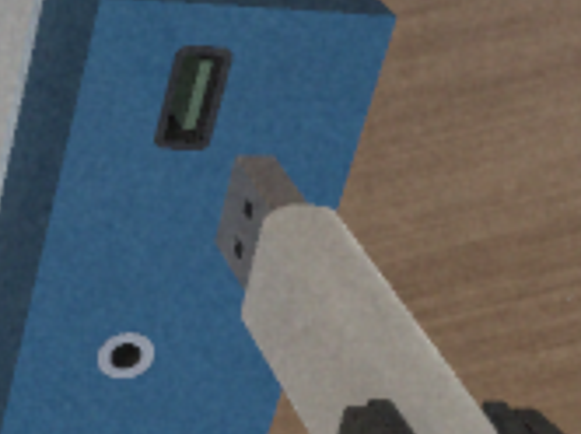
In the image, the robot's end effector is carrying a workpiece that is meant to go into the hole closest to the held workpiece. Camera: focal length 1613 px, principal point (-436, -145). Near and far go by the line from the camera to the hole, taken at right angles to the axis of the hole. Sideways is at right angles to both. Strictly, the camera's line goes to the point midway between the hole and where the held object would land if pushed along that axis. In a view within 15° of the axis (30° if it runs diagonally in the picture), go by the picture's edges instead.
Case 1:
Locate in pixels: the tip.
(243, 199)

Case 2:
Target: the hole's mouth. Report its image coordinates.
(192, 98)

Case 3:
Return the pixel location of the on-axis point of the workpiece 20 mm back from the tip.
(320, 315)

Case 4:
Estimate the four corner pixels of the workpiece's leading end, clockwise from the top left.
(234, 153), (274, 154), (252, 243), (213, 242)

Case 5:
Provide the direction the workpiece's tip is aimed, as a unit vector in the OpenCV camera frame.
[0.00, -0.39, 0.92]

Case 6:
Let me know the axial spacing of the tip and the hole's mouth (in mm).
16.7 mm

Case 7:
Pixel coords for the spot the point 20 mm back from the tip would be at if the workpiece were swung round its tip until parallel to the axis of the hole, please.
(323, 312)

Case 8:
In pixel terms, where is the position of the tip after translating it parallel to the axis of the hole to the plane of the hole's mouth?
(189, 120)

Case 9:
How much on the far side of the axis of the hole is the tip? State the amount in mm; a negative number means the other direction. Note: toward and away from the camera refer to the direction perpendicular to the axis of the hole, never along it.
+2.5

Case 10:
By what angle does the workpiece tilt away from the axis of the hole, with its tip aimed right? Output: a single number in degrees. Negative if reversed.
+1
